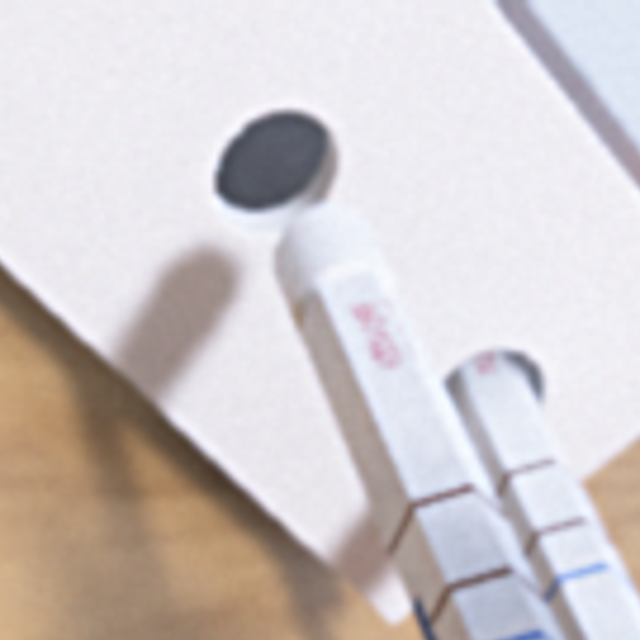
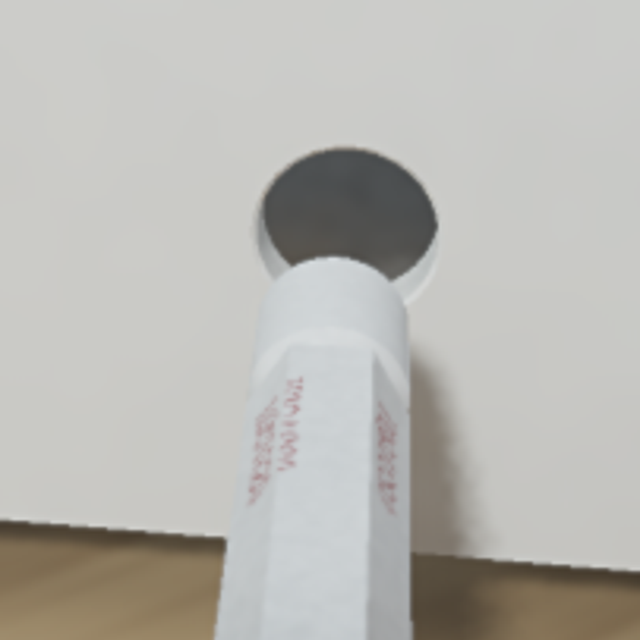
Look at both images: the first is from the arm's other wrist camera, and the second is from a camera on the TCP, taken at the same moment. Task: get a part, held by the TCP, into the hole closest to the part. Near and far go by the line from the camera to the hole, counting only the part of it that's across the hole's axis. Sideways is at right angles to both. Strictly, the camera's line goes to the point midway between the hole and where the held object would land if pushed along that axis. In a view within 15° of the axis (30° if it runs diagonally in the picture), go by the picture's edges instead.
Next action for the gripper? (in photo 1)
It's lined up and straight, so push it straight in.

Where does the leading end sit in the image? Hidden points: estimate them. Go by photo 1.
[318, 246]

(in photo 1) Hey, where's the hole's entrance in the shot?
[275, 175]

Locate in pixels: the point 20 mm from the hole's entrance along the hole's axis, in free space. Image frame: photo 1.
[324, 294]

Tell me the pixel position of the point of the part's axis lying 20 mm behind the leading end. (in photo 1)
[380, 385]

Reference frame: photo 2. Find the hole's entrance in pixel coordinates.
[347, 236]

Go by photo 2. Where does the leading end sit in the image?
[333, 319]

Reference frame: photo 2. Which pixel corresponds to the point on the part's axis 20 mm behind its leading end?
[321, 505]

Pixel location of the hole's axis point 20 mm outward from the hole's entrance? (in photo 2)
[324, 388]

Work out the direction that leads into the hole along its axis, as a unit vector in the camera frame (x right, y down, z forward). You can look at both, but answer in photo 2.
[0.07, -0.41, 0.91]

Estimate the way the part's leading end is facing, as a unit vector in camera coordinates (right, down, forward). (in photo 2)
[0.03, -0.41, 0.91]

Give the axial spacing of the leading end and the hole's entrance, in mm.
13.7

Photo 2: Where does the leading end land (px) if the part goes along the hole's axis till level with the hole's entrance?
[348, 221]

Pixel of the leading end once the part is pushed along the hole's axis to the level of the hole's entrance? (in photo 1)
[284, 167]

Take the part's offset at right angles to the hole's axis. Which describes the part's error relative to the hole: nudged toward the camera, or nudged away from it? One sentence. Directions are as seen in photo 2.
It's nudged toward the camera.
